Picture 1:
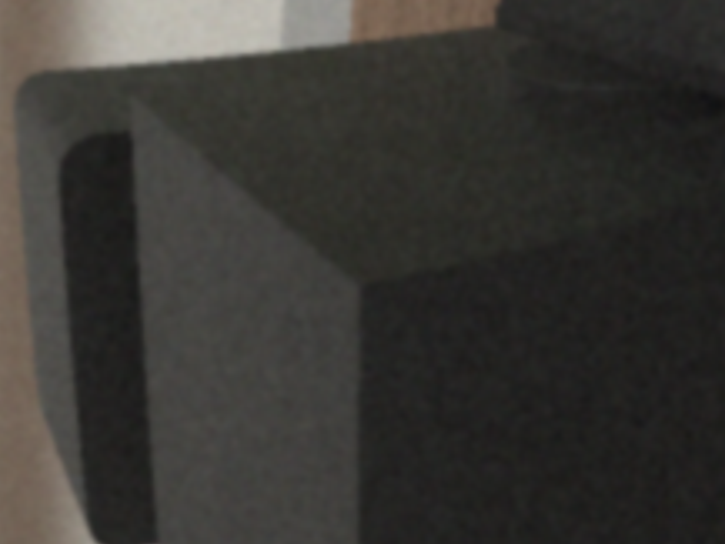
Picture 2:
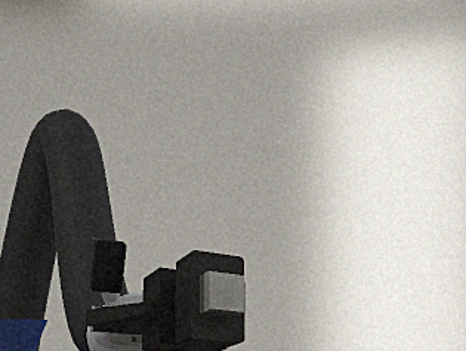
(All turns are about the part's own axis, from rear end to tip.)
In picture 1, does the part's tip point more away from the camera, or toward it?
Away

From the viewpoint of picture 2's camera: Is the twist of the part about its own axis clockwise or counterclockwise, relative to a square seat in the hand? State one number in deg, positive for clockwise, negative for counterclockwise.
0

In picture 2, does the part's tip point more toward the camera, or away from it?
Toward
